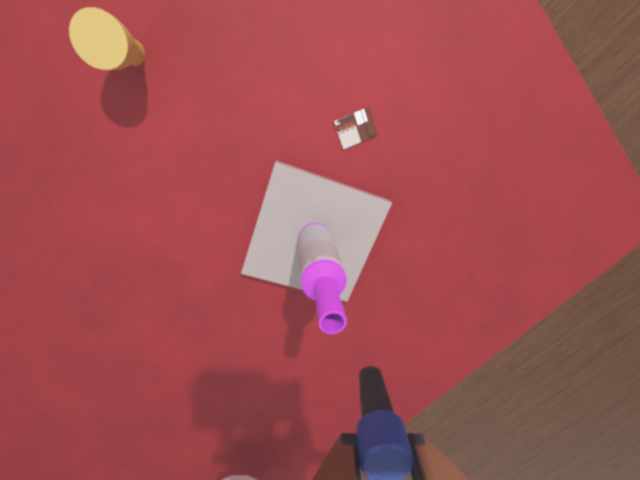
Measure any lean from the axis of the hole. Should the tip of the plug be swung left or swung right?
It should be swung left.
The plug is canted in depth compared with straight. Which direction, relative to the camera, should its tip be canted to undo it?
Toward the camera
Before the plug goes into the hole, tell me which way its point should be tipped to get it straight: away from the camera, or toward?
Toward
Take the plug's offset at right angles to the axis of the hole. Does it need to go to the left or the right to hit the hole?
left
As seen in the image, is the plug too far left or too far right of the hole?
Too far right
